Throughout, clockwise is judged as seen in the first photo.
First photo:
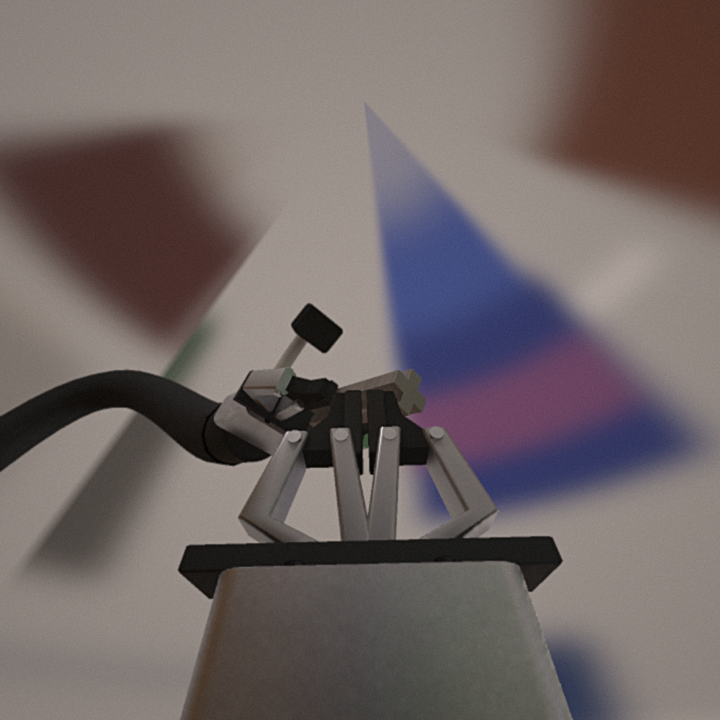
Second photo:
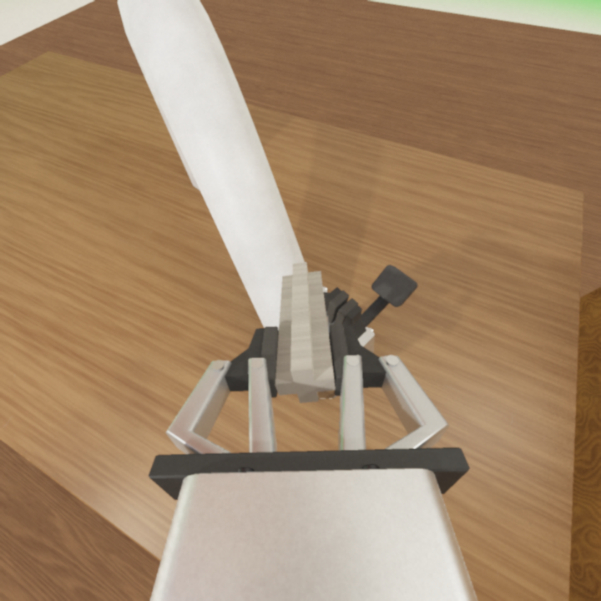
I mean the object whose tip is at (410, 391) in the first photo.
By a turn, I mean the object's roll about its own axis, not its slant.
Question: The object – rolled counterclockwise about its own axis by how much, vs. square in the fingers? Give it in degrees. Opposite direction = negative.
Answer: -7

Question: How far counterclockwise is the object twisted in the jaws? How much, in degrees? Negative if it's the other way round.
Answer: -7
